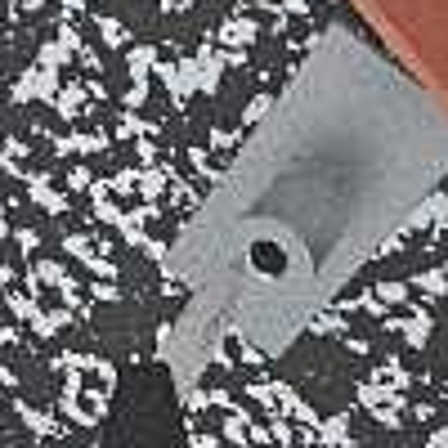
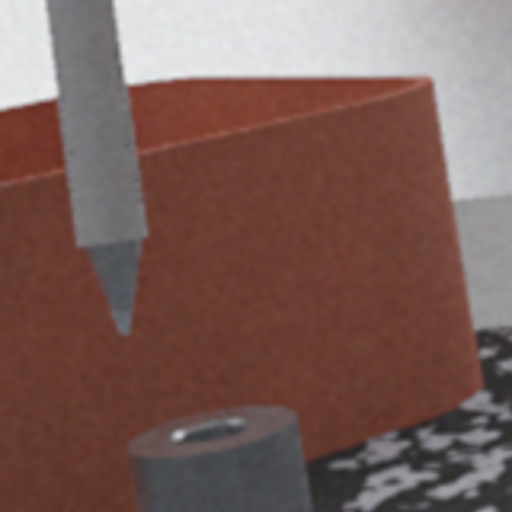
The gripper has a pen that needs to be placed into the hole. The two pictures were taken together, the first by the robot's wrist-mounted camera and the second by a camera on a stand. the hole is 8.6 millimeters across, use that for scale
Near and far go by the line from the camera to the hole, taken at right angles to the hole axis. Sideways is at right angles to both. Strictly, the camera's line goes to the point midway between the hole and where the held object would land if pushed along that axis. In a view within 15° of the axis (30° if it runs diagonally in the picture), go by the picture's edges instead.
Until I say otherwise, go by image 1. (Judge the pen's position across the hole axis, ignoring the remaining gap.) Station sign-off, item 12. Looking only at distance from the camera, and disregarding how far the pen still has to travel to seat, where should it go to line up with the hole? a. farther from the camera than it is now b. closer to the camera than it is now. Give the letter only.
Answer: a
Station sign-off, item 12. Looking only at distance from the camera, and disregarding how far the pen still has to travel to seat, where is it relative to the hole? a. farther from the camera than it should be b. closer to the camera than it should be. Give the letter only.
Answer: b
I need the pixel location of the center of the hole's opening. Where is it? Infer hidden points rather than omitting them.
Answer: [267, 259]
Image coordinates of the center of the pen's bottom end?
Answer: [246, 254]
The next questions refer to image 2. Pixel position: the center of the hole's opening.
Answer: [211, 431]
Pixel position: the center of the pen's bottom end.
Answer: [125, 333]
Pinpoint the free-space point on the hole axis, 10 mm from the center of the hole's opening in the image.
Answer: [197, 349]
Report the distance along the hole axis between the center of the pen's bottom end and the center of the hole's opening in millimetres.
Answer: 12.7 mm
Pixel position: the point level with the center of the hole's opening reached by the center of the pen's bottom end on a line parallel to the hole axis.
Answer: [143, 437]
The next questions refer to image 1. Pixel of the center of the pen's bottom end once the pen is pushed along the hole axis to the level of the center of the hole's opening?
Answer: [271, 223]
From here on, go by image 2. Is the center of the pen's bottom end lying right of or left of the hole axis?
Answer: left
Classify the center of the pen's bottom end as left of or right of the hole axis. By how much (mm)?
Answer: 8.0 mm left
